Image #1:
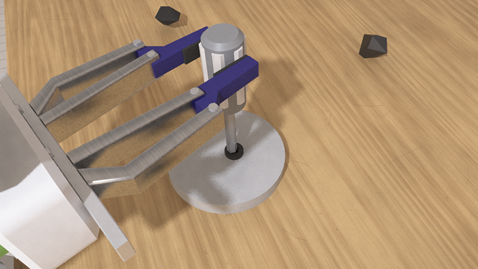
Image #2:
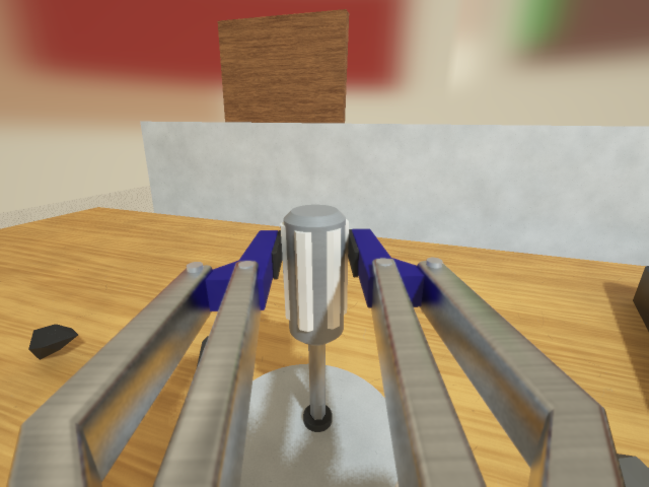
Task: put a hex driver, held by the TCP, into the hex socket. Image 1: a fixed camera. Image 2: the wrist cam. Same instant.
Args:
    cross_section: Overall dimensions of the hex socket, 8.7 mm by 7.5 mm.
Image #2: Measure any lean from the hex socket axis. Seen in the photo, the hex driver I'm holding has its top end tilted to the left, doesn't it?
Yes
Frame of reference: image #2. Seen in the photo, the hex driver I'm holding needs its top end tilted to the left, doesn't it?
No
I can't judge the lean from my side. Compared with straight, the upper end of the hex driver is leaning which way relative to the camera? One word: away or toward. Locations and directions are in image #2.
toward
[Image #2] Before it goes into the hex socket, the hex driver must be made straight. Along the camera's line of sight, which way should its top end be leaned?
Away from the camera
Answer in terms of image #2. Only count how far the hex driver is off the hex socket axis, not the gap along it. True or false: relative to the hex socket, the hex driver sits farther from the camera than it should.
False
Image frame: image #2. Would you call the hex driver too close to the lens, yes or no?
Yes
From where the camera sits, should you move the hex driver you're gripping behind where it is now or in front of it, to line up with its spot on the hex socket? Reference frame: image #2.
Behind
